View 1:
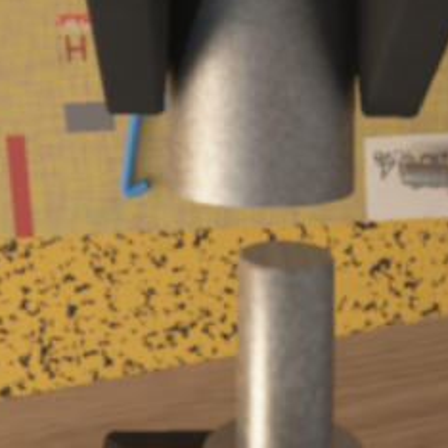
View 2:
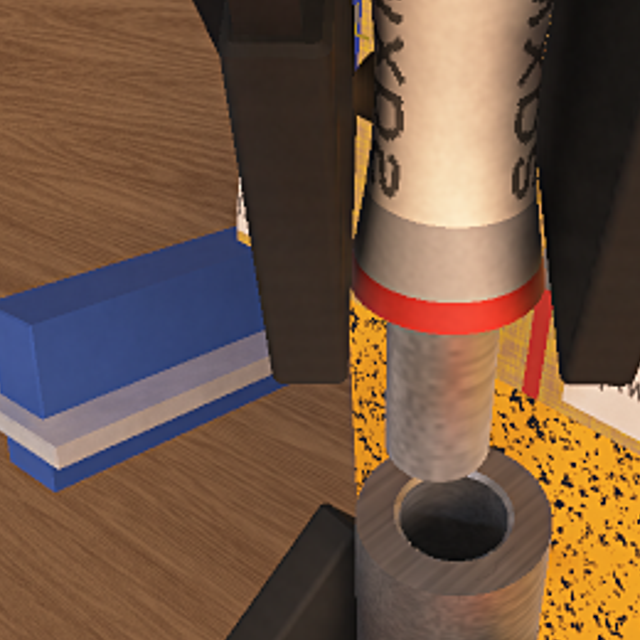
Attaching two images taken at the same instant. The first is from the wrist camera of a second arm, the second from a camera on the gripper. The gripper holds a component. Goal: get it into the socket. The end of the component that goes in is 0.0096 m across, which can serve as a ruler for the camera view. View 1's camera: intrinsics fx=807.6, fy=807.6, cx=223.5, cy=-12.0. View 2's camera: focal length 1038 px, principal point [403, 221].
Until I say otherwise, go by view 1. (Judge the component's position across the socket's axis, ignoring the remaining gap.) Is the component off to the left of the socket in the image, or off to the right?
It's off to the right.

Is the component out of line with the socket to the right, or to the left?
right
